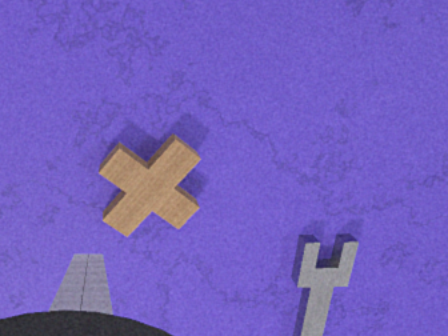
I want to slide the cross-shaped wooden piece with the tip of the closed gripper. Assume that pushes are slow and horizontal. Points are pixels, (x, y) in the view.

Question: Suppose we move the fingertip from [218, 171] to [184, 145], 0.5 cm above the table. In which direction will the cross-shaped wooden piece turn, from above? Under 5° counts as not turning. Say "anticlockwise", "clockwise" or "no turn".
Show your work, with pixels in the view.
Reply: In the view, it goes mostly left.
The center of mass is at [149, 186].
The push's line passes above the center of mass.
Pushing left, above the center of mass, turns it counterclockwise.
Answer: anticlockwise
